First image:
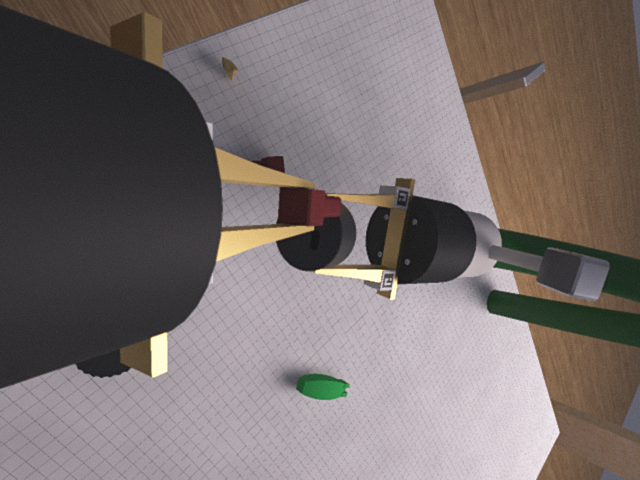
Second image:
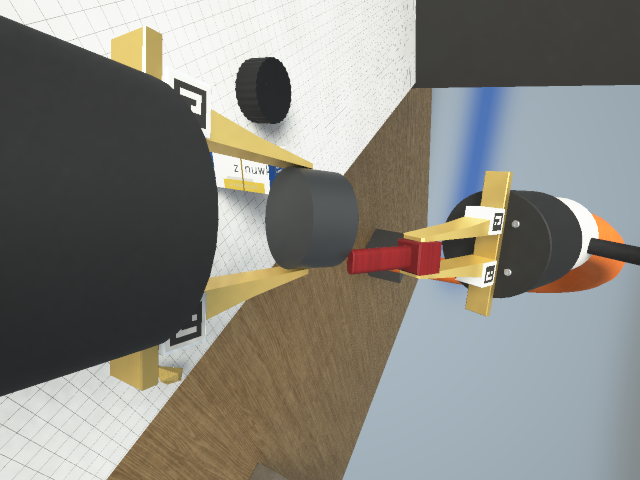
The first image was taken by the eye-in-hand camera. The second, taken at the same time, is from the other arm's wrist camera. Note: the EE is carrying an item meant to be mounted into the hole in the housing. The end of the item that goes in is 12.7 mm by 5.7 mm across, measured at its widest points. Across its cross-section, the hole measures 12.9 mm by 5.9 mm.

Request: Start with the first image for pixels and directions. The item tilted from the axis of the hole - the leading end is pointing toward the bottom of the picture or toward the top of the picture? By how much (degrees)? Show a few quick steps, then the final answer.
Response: Leading end at (337, 206)
50 mm back along its center line: (300, 206)
If it were straight, that would be at (297, 201)
The difference has a component of 5.0 px toward the bottom of the picture
At about 2.01 px/mm, that's 5.0 / 2.01 = 2.5 mm
Its rear end leans asin(2.5 / 50) = 3° that way, so its leading end points toward the top of the picture
So: 3° up
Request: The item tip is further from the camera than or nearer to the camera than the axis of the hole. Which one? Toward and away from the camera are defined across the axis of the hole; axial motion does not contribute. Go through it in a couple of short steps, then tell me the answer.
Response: The first image: leading end at (337, 206), hole at (314, 240)
The second image: leading end at (349, 262), hole at (336, 213)
Let g be the gap along the axis, d the offset away from the first image's camera, and s the offset downward in the first image
s ≈ -21.8 mm
In the first image it looks -15.8 mm out along the axis: 0.46 g + 0.89 d + 0.09 s = -15.8
In the second image it looks 7.8 mm out along the axis: 0.81 g - 0.58 d + 0.08 s = 7.8
Solving: g = 0.5 mm, d = -15.8 mm
So: Nearer
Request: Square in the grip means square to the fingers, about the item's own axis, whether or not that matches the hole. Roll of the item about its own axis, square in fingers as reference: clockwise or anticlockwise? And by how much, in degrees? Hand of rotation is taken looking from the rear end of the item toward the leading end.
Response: 3° clockwise
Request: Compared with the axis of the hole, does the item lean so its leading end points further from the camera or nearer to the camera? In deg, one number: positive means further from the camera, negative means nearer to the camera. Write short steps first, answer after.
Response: If it were straight, the item would be seen about 24° from end-on
It's seen about 22° from end-on
Its rear end leans 24 - 22 = 2° nearer to the camera, so its leading end points further from the camera
So: 2
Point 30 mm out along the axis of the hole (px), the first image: (290, 242)
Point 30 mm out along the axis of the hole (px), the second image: (379, 215)
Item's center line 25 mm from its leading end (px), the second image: (387, 258)
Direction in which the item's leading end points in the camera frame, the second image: [-0.86, 0.04, -0.52]
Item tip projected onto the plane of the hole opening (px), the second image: (349, 262)
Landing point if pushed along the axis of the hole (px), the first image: (337, 206)
